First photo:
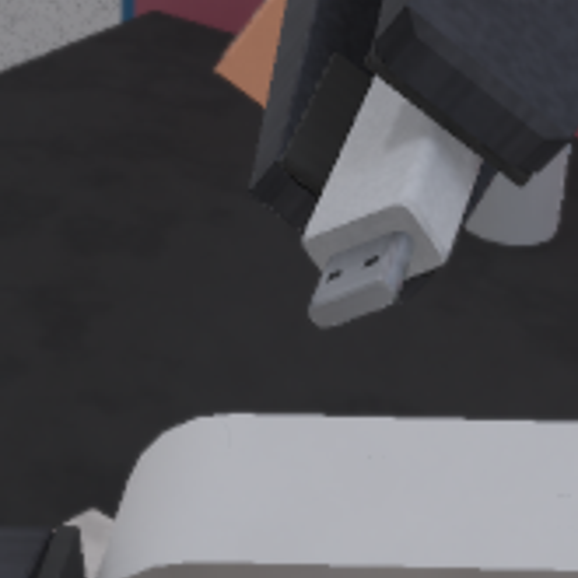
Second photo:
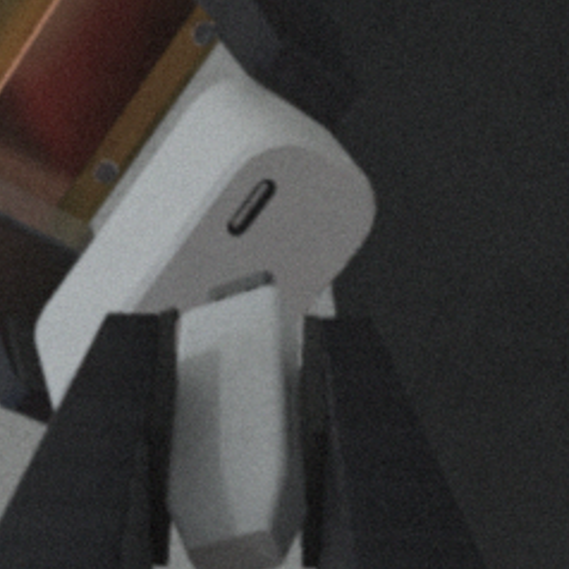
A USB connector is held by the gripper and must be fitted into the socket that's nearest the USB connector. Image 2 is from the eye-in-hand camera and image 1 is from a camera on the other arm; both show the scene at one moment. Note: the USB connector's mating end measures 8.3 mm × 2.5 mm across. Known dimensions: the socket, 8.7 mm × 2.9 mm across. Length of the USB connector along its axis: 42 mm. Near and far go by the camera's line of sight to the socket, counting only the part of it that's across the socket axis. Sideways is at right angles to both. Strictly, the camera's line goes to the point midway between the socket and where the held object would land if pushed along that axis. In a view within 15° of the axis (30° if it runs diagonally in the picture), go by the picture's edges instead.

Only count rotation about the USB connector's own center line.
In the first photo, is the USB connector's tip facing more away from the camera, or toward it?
Toward

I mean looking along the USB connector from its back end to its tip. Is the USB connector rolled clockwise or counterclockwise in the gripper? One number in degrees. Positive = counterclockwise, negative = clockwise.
22
